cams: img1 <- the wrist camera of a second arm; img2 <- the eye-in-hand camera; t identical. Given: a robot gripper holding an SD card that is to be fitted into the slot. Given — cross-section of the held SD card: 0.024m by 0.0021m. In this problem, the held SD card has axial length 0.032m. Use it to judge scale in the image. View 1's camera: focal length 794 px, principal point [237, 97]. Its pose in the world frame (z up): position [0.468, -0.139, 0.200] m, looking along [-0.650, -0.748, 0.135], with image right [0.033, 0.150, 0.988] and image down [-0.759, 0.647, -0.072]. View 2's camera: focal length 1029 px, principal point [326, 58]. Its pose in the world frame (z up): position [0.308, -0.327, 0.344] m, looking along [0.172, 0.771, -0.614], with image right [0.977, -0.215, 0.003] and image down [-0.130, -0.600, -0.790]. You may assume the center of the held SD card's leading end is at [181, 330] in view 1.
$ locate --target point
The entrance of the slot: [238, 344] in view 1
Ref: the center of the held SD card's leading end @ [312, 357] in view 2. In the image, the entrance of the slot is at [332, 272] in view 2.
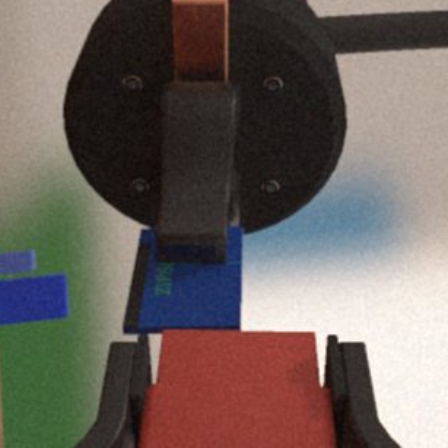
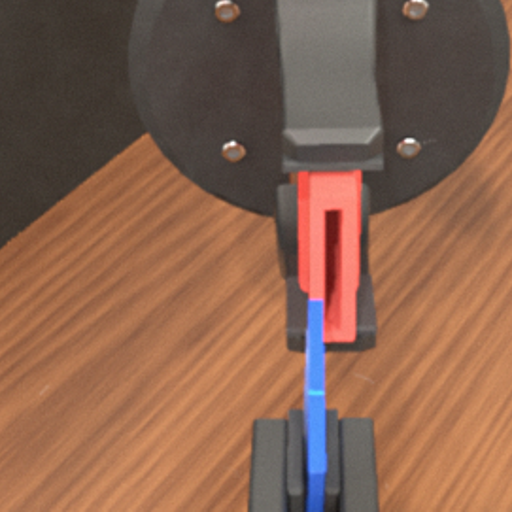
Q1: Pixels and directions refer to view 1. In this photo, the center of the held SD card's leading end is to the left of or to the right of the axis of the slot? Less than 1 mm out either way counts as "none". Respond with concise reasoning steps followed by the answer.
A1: Leading end at [181, 330], slot at [238, 344]
Gap along the axis ≈ 6.5 mm
Pushed straight in, it lands at [179, 356]
Its miss has a component of 58.9 px to the left
Scale that way ≈ 5.18 px/mm
Offset = 58.9 / 5.18 = 11.4 mm
Final answer: left

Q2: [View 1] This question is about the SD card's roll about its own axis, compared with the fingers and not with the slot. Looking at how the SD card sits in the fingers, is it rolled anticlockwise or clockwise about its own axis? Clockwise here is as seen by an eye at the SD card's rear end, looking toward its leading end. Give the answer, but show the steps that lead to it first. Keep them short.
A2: Across its leading end, its midline runs from [122, 331] to [241, 329]
Square in the fingers, that would run from [122, 329] to [241, 331]
So it's rolled about 3° clockwise
Final answer: clockwise

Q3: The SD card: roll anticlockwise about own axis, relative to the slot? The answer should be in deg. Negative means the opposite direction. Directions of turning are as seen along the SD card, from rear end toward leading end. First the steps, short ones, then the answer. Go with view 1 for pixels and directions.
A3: Across its leading end, its midline runs from [122, 331] to [241, 329]
Matched to the slot, that would run from [122, 329] to [241, 331]
So it's rolled about 3° clockwise
Final answer: -3

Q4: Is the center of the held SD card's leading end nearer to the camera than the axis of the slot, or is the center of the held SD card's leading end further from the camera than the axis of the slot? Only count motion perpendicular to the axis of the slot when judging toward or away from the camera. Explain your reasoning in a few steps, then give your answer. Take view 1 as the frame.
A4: View 1: leading end at [181, 330], slot at [238, 344]
View 2: leading end at [312, 357], slot at [332, 272]
Let g be the gap along the axis, d the offset away from view 1's camera, and s the offset to the right in view 1
s ≈ -11.4 mm
In view 1 it looks 2.4 mm out along the axis: 0.74 g - 0.67 d - 0.03 s = 2.4
In view 2 it looks -4.1 mm across the axis (right is positive): -1.0 d = -4.1
Solving: g = 6.5 mm, d = 4.1 mm
Final answer: further
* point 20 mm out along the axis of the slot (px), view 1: [240, 271]
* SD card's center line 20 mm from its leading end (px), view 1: [188, 264]
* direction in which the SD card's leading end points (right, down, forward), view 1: [-0.01, 0.49, -0.87]
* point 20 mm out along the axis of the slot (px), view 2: [339, 365]
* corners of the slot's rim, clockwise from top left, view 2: [324, 209], [342, 208], [341, 330], [323, 331]
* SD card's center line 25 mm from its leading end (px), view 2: [313, 490]
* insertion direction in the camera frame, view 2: [-0.04, -0.47, 0.88]
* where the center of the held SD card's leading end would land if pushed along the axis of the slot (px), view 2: [311, 328]
